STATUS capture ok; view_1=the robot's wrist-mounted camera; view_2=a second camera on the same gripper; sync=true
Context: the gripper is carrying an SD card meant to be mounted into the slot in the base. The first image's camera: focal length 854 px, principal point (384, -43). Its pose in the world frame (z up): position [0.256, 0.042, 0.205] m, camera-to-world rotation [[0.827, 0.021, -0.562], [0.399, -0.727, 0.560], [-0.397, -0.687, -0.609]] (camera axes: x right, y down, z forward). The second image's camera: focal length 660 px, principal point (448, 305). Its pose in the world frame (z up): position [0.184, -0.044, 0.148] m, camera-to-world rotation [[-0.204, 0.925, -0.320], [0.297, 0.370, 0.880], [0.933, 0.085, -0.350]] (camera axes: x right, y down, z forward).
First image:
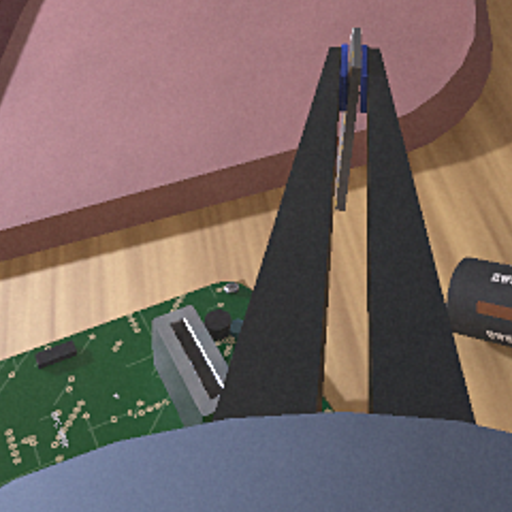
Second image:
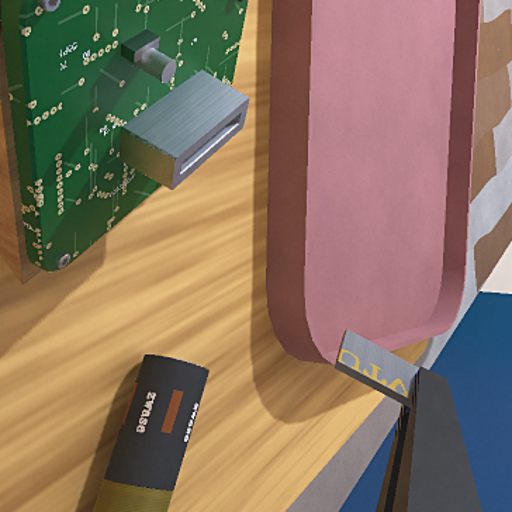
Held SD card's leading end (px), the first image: (341, 182)
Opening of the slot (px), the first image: (196, 356)
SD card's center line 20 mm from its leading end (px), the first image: (350, 98)
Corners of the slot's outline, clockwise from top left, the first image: (170, 323), (184, 318), (225, 392), (211, 398)
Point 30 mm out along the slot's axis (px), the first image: (198, 256)
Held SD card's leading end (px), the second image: (340, 346)
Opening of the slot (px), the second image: (212, 141)
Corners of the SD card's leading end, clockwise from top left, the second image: (346, 328), (337, 361), (333, 367), (343, 334)
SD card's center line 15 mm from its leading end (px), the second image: (389, 373)
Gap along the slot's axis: 52.8 mm
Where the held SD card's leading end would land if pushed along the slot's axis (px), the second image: (163, 247)
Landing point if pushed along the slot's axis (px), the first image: (324, 363)
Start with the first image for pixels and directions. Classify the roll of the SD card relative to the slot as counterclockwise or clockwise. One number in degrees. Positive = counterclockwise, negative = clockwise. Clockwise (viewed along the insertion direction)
-33
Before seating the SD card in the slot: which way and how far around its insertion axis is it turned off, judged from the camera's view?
clockwise 33°
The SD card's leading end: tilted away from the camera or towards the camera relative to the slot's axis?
Towards
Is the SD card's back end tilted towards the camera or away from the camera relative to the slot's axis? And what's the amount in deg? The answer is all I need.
7° away
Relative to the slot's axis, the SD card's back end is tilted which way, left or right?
Right
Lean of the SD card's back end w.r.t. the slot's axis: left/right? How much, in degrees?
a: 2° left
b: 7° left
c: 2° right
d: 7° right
c
